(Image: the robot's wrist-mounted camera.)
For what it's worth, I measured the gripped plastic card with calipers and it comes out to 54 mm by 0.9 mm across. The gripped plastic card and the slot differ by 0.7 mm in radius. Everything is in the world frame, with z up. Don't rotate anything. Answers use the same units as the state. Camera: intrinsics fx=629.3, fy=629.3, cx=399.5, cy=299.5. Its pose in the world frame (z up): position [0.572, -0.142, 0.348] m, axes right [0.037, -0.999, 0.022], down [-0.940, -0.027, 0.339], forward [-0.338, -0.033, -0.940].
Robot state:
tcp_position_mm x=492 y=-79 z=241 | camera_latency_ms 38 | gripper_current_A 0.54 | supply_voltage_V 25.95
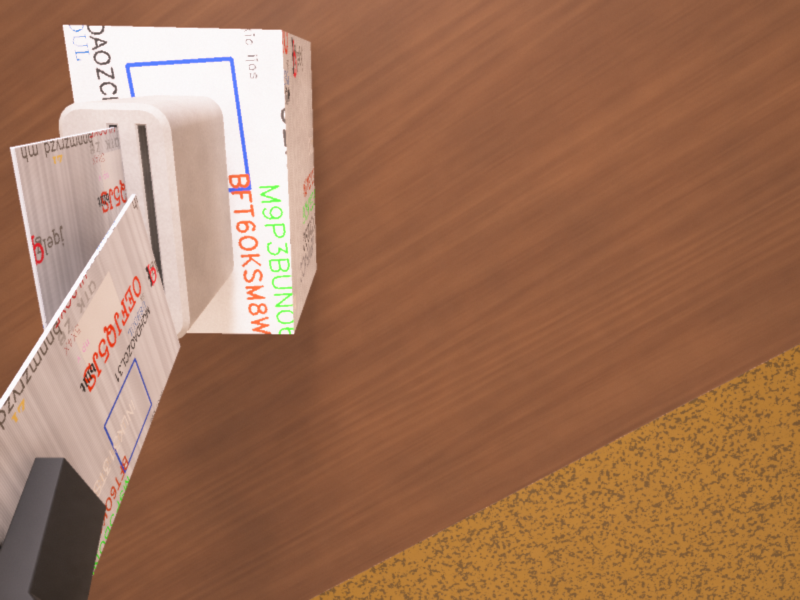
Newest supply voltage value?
25.95 V
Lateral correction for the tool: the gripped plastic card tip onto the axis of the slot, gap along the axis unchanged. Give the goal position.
x=505 y=-73 z=241
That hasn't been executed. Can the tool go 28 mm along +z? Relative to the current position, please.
x=0 y=0 z=28
